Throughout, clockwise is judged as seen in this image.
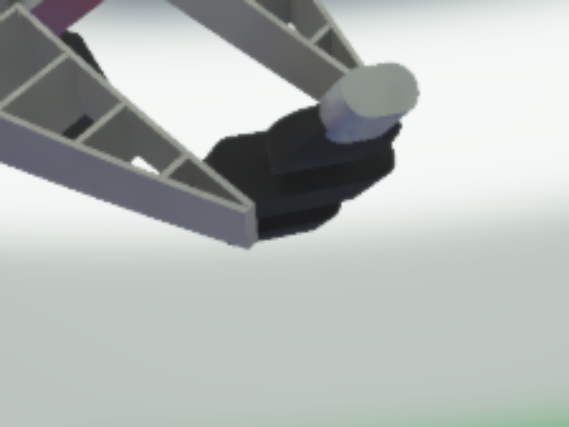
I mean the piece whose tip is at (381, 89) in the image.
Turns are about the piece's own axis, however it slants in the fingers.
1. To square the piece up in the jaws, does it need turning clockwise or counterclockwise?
Counterclockwise
